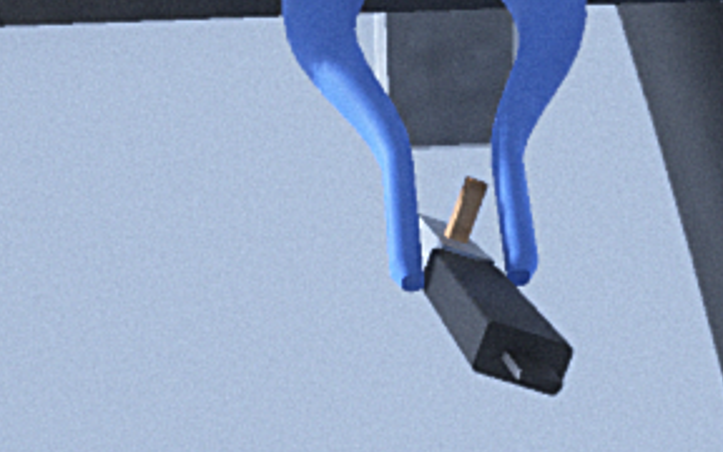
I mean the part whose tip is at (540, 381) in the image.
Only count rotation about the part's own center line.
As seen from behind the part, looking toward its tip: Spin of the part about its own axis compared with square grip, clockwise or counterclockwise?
Counterclockwise
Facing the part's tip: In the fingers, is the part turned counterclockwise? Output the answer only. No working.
No
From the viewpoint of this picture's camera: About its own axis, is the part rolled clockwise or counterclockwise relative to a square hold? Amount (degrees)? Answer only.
21.8 degrees clockwise
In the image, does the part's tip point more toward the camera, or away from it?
Toward
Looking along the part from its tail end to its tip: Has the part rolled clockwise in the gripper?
No
